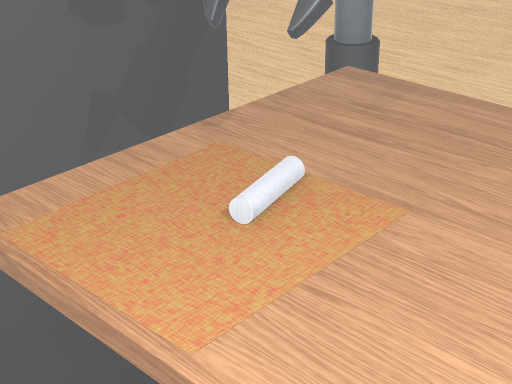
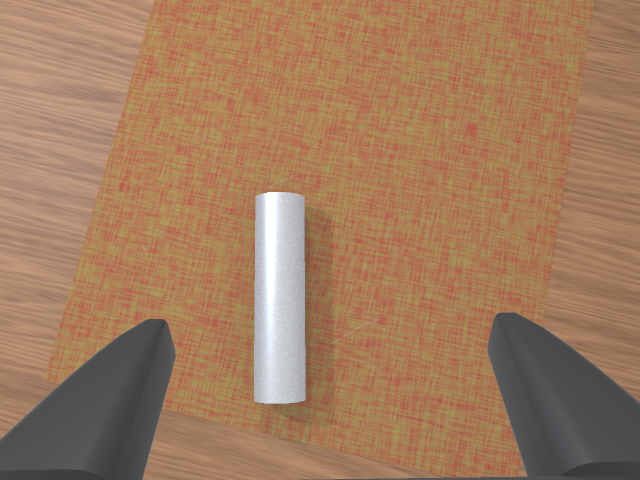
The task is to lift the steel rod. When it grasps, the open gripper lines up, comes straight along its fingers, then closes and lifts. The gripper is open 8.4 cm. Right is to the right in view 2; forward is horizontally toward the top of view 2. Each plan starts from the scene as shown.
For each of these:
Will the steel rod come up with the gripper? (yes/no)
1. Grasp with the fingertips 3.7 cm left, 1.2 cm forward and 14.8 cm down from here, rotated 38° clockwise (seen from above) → no
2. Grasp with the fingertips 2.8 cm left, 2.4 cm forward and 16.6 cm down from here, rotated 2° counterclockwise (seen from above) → yes
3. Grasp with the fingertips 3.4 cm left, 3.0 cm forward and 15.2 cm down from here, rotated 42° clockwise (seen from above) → no
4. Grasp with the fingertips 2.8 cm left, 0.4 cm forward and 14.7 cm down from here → no
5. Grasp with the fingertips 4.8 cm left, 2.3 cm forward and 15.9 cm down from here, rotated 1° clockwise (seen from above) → yes
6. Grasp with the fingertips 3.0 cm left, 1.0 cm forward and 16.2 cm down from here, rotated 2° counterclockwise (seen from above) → yes
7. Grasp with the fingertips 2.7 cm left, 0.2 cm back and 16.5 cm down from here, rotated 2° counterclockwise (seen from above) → yes
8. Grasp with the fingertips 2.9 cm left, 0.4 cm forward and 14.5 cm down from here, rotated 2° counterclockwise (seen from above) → no
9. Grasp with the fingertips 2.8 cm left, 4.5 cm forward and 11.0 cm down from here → no
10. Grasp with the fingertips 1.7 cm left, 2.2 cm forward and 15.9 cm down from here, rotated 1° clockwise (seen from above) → yes
